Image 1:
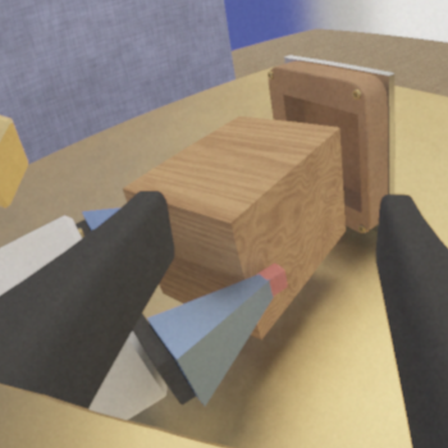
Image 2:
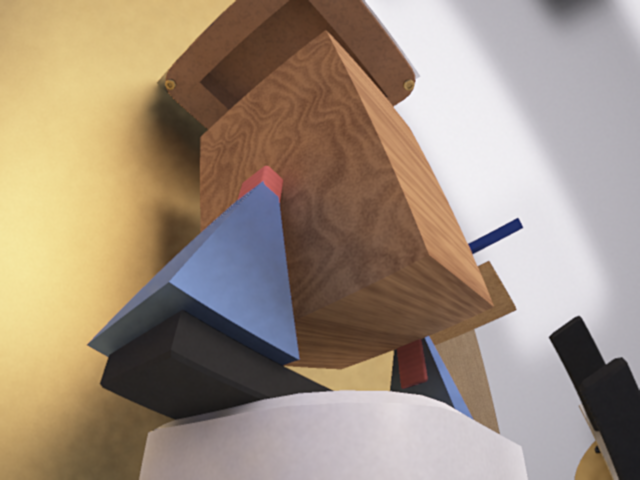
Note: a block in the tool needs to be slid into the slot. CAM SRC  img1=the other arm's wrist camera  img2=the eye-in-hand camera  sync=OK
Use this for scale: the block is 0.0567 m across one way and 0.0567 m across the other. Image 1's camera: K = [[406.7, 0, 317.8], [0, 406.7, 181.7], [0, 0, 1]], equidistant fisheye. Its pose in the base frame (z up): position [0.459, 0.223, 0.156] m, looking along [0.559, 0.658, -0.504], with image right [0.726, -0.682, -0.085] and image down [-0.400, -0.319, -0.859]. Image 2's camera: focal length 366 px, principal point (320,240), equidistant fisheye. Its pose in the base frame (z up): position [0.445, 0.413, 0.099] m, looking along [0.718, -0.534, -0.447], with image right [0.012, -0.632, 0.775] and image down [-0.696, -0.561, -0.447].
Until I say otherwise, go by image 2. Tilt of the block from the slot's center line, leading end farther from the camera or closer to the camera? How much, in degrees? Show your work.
Leading end at (311,128)
50 mm back along its center line: (344,244)
If it were straight, that would be at (305,217)
The difference has a component of 28.6 px farther from the camera
At about 2.75 px/mm, that's 28.6 / 2.75 = 10.4 mm
Its tail end leans asin(10.4 / 50) = 12° that way, so its leading end points closer to the camera
Answer: 12° closer

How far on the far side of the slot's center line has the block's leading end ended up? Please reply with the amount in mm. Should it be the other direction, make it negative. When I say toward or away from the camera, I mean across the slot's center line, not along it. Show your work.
Image 2: leading end at (311,128), slot at (292,86)
Image 1: leading end at (292,173), slot at (321,151)
Let g be the gap along the axis, d the offset away from image 2's camera, and s the offset to the right in image 2
s ≈ 9.6 mm
In image 2 it looks 14.0 mm out along the axis: 0.35 g + 0.93 d - 0.08 s = 14.0
In image 1 it looks 18.1 mm out along the axis: 0.81 g - 0.09 d - 0.59 s = 18.1
Solving: g = 29.9 mm, d = 4.6 mm
Answer: 4.6
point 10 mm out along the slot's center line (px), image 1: (308,158)
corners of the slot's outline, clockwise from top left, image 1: (283,94), (357,114), (361,213), (294,180)
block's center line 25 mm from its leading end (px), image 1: (264,197)
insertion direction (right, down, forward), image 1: [0.73, -0.40, 0.56]
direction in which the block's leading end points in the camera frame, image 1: [0.47, -0.47, 0.75]
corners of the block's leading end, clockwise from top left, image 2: (200,137), (325,29), (409,127), (301,197)
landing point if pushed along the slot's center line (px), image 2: (313,98)
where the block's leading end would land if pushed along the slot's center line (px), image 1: (333,152)
